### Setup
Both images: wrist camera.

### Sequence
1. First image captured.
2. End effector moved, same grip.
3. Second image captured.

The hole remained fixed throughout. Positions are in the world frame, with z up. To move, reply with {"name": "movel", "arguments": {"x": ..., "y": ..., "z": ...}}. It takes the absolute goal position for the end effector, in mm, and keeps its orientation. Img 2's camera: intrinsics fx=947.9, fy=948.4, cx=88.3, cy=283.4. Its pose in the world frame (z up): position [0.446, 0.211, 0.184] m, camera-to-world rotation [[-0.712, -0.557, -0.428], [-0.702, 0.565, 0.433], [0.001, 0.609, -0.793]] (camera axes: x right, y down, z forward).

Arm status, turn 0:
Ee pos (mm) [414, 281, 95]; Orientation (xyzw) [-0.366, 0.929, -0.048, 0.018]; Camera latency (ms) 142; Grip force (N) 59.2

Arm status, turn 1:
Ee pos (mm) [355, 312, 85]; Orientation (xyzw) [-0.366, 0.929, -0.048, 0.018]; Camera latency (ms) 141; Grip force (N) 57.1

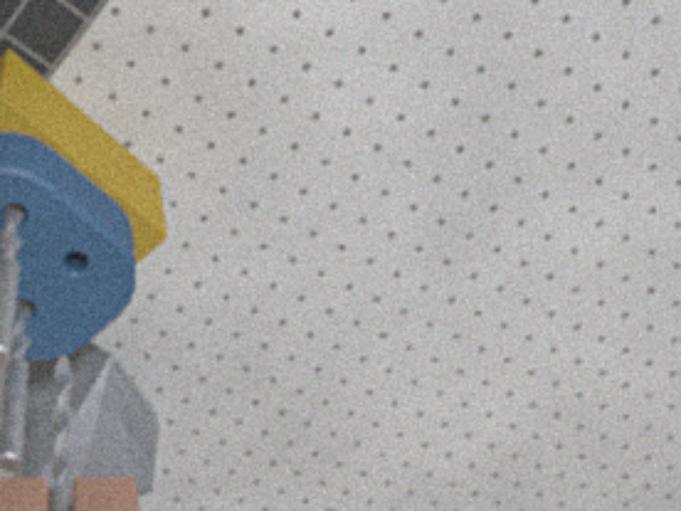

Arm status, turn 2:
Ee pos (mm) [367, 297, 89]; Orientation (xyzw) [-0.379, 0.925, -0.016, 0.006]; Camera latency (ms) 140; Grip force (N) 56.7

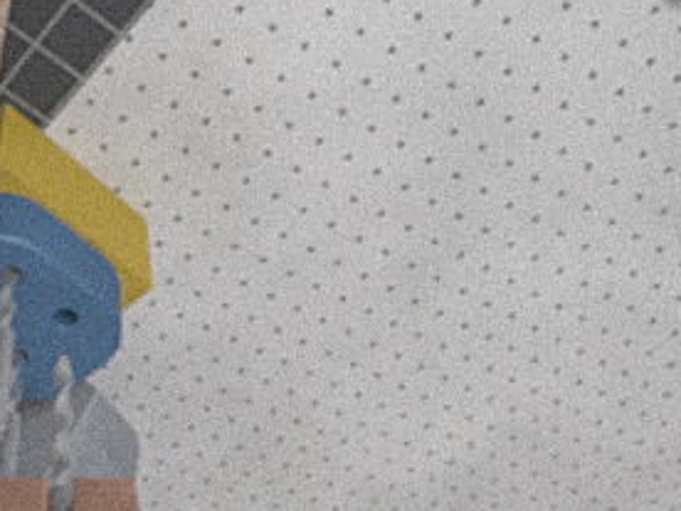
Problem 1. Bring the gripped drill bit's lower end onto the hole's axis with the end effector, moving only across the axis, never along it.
{"name": "movel", "arguments": {"x": 365, "y": 299, "z": 89}}
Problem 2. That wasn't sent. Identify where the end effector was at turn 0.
[414, 281, 95]
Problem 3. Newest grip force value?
56.7 N
